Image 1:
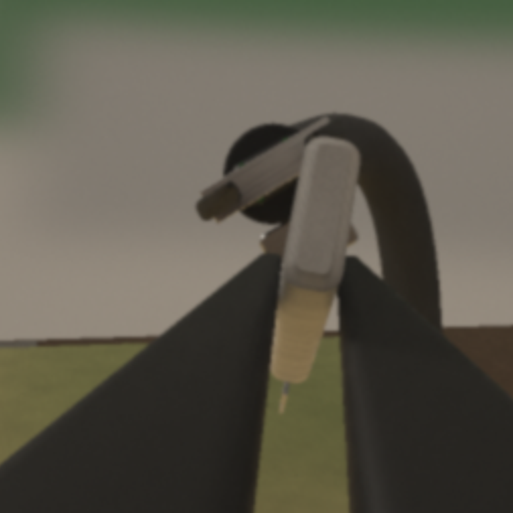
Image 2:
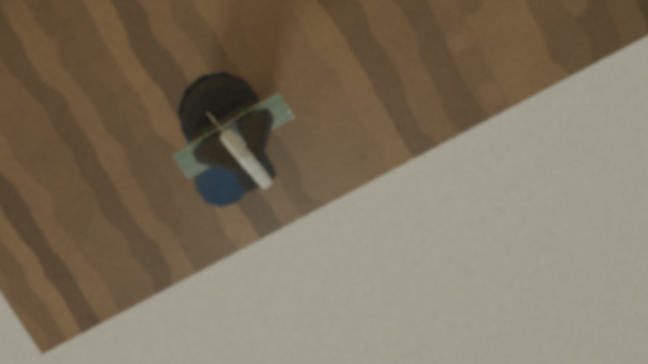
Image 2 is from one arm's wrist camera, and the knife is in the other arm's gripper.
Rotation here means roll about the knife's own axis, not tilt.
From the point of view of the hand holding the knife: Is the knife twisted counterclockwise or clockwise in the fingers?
clockwise
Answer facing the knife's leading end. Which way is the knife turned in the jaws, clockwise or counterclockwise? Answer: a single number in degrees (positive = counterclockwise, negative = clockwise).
+8.6
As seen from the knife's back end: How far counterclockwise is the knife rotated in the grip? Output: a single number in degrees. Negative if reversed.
-8.6
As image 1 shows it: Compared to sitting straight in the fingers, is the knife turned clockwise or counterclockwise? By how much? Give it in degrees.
8.6 degrees clockwise
